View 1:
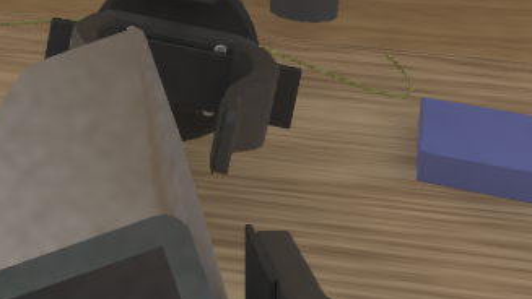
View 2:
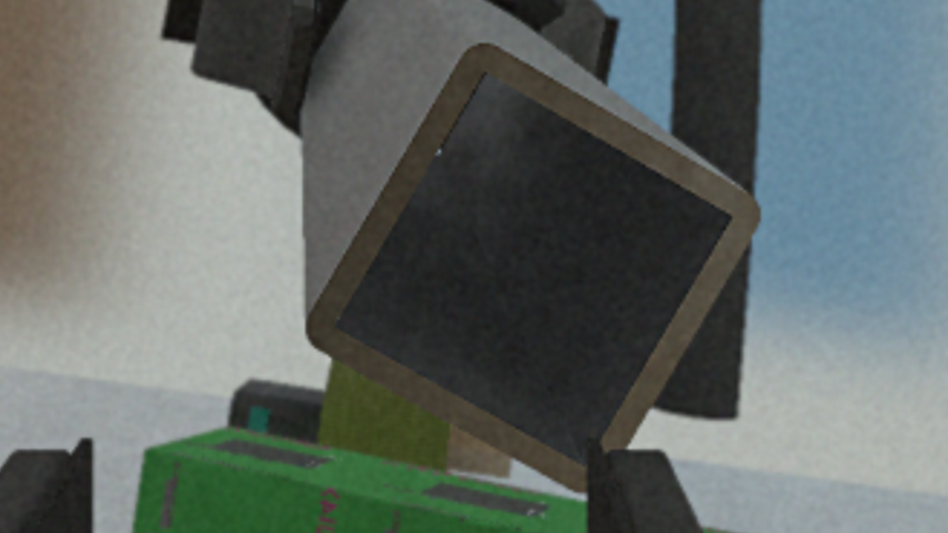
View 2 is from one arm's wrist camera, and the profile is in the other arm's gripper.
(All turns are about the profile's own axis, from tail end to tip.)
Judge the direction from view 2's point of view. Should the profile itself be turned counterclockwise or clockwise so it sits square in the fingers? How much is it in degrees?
Counterclockwise, 19°
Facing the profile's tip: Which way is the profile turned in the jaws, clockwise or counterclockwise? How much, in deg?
Clockwise, 19°
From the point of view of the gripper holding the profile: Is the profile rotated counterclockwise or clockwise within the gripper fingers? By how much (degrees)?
Counterclockwise, 19°
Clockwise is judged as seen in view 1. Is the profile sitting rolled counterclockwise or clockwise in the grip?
Counterclockwise
